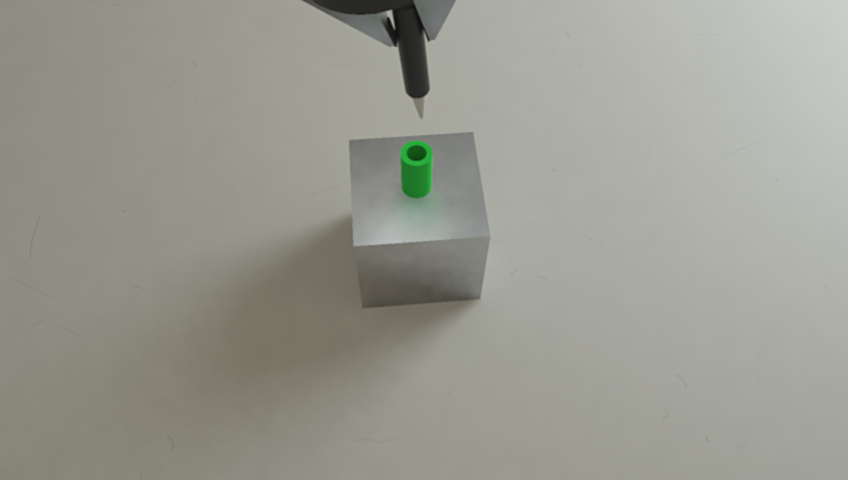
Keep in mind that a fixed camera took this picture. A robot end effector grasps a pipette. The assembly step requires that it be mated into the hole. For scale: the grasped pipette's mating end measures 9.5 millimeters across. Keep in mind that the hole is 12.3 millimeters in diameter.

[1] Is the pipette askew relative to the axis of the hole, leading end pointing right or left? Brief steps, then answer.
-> Leading end at (421, 117)
50 mm back along its center line: (414, 67)
If it were straight, that would be at (422, 52)
The difference has a component of 7.4 px left
At about 1.95 px/mm, that's 7.4 / 1.95 = 3.8 mm
Its tail end leans asin(3.8 / 50) = 4° that way, so its leading end points right
=> Right

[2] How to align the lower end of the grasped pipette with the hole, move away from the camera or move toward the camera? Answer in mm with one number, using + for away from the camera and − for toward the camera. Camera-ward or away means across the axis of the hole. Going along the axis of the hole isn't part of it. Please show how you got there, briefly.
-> Leading end at (421, 117), hole at (416, 153)
Gap along the axis ≈ 22.2 mm
Pushed straight in, it lands at (421, 142)
Its miss has a component of 10.5 px away from the camera
Scale that way ≈ 1.3 px/mm
Offset = 10.5 / 1.3 = 8.1 mm
=> -8.1

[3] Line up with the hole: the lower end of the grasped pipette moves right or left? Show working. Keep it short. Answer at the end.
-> Leading end at (421, 117), hole at (416, 153)
Gap along the axis ≈ 22.2 mm
Pushed straight in, it lands at (421, 142)
Its miss has a component of 4.8 px right
Scale that way ≈ 1.67 px/mm
Offset = 4.8 / 1.67 = 2.9 mm
=> Left

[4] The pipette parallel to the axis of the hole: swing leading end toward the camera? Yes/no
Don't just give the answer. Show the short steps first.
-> Leading end at (421, 117)
50 mm back along its center line: (414, 67)
If it were straight, that would be at (422, 52)
The difference has a component of 13.2 px toward the camera
At about 1.39 px/mm, that's 13.2 / 1.39 = 9.5 mm
Its tail end leans asin(9.5 / 50) = 11° that way, so its leading end points away from the camera
=> Yes

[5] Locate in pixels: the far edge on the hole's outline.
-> (416, 145)

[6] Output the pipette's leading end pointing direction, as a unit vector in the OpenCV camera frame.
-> [0.07, 0.36, 0.93]
